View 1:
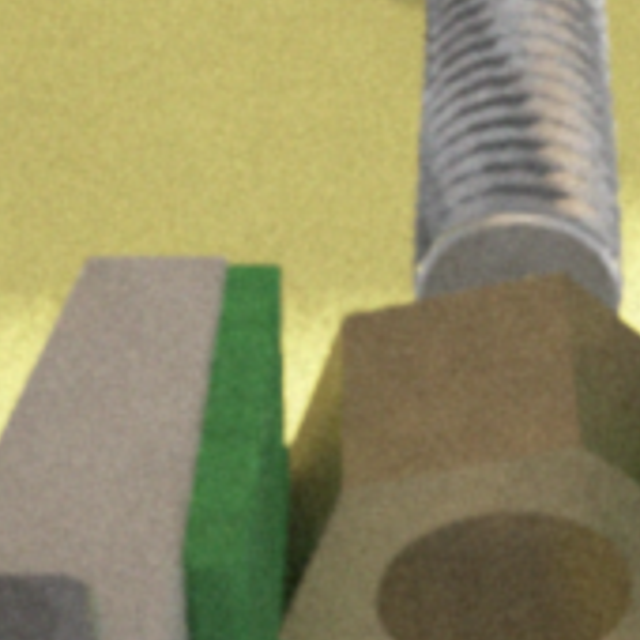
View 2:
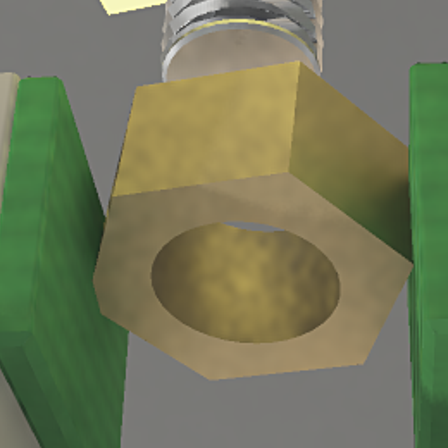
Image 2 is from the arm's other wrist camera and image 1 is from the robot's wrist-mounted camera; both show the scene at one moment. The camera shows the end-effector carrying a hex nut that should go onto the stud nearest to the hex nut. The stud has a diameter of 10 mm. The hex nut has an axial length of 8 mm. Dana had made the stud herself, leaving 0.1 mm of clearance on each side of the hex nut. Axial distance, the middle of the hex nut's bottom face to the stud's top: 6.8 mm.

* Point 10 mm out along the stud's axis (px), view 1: (521,476)
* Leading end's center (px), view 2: (259,172)
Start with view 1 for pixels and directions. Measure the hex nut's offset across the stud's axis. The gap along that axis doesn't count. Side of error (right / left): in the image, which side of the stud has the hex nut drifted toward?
Left
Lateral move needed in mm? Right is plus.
1 mm
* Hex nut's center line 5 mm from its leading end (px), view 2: (251,236)
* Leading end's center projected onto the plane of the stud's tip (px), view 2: (261,82)
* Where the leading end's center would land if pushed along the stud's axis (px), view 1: (492,297)
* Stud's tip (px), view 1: (519,301)
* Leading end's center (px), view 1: (492,413)
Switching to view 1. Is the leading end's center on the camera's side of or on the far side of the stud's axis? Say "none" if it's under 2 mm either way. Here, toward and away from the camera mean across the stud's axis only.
none
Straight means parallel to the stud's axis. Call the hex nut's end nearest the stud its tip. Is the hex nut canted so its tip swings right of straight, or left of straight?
Left
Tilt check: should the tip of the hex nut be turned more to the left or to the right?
right
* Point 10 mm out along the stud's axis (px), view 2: (236,214)
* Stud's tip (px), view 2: (241,81)
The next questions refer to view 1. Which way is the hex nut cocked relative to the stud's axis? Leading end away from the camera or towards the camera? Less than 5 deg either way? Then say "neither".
Towards
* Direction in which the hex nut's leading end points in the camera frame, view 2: [0.06, -0.75, 0.66]
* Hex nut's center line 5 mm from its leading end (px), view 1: (499,517)
